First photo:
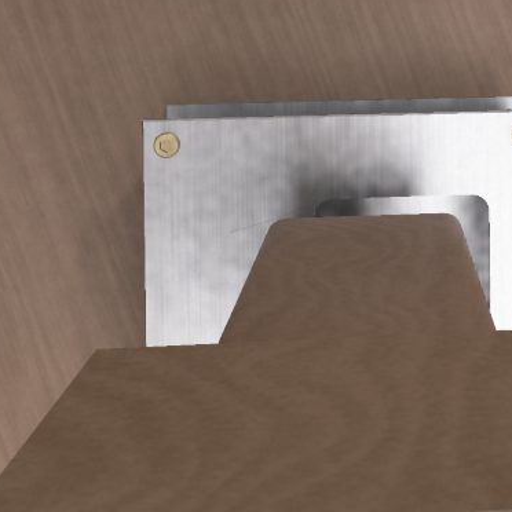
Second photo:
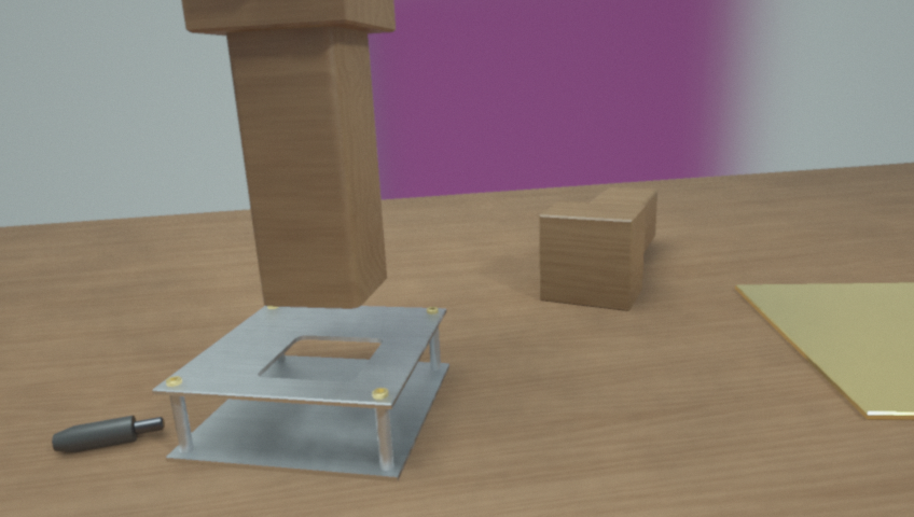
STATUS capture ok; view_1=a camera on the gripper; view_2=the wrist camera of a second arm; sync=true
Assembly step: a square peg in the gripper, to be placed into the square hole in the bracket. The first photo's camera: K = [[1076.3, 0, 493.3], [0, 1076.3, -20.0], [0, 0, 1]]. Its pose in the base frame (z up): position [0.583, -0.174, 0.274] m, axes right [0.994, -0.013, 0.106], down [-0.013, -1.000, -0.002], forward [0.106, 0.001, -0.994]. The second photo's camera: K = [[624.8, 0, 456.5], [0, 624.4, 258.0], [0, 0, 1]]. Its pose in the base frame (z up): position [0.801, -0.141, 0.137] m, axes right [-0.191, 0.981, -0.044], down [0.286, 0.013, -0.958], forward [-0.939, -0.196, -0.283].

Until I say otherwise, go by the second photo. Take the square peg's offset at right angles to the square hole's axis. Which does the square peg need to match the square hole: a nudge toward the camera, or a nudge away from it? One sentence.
It needs a nudge toward the camera.
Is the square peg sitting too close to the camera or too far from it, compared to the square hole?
Too far
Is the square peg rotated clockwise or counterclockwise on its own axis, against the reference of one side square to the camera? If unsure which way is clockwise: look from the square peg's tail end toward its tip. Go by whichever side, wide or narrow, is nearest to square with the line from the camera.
clockwise
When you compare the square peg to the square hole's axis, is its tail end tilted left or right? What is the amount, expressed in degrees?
0.0 degrees
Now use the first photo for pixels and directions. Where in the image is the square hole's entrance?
[403, 284]
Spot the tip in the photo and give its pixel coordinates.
[366, 312]
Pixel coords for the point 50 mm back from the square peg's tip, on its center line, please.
[362, 411]
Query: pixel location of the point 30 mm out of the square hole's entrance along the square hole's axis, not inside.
[406, 326]
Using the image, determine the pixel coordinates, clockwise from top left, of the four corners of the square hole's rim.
[313, 199], [489, 193], [491, 367], [316, 376]
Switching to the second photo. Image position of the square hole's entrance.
[323, 356]
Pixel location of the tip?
[328, 290]
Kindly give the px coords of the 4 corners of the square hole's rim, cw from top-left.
[253, 376], [298, 335], [385, 338], [352, 382]
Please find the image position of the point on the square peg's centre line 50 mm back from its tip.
[315, 165]
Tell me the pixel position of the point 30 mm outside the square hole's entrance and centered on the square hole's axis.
[315, 285]
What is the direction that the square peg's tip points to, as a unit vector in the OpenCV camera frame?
[0.04, 0.96, 0.28]
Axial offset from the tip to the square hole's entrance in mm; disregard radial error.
25.4 mm
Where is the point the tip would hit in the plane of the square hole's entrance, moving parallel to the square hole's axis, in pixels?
[334, 348]
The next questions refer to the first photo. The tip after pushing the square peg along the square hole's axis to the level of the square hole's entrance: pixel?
[367, 278]
